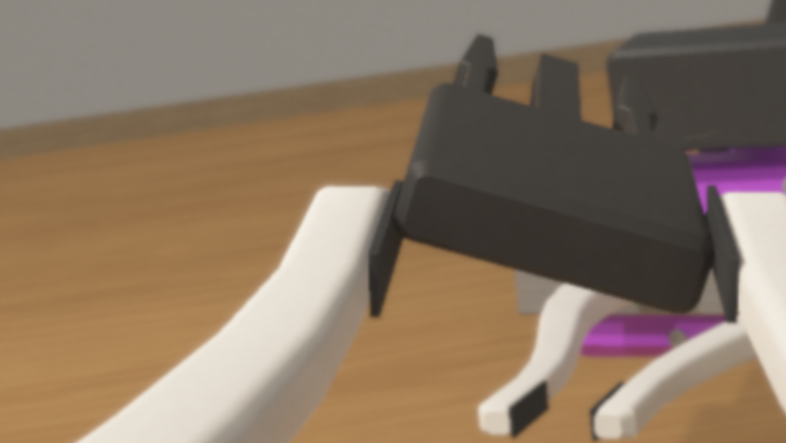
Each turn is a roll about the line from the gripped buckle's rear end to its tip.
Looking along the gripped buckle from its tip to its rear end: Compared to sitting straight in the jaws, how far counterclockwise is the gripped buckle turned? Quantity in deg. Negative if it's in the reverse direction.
16
